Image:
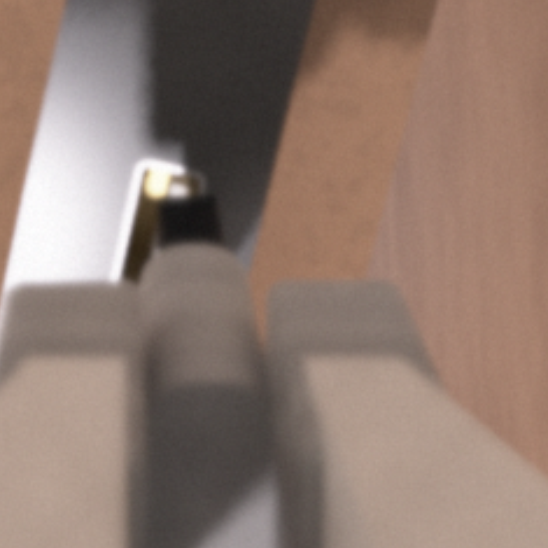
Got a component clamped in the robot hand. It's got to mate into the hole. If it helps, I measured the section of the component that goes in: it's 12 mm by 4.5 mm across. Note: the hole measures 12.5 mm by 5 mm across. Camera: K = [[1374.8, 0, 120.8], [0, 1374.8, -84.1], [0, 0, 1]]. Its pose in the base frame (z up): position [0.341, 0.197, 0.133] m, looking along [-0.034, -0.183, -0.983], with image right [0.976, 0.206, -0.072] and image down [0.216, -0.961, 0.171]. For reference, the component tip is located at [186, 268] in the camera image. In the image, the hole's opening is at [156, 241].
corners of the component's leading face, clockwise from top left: [156, 193], [216, 193], [215, 341], [156, 341]
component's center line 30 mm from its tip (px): [209, 499]
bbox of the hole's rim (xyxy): [111, 164, 202, 317]
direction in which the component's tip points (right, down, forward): [0.00, -0.17, 0.99]
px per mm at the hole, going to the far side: 11.5
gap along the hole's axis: 7.9 mm
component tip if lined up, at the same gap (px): [151, 283]
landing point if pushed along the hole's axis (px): [188, 227]
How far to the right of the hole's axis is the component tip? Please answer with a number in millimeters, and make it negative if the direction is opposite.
2.5
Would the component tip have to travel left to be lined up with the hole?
yes
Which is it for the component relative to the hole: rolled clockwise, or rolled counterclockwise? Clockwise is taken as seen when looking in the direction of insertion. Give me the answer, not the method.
counterclockwise
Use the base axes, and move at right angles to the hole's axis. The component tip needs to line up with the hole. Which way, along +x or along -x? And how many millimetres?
-x, 2.3 mm
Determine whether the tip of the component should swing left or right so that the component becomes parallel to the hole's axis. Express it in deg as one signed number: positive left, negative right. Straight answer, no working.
-4
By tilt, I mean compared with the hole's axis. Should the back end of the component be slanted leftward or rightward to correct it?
It should be slanted leftward.
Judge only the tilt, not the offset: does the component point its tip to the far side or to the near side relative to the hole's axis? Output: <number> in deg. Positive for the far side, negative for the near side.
0
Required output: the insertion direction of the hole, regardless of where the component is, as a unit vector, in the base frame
[0.00, 0.00, -1.00]
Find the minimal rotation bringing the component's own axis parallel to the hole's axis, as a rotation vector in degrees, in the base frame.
[1, -4, 0]
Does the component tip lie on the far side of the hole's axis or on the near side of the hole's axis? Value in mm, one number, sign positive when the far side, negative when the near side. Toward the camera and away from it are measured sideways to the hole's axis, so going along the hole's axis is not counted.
-1.5
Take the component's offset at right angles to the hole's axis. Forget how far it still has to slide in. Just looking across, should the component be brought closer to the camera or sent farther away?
farther away
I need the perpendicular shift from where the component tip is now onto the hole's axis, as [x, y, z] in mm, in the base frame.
[-2.3, -1.8, 0.0]
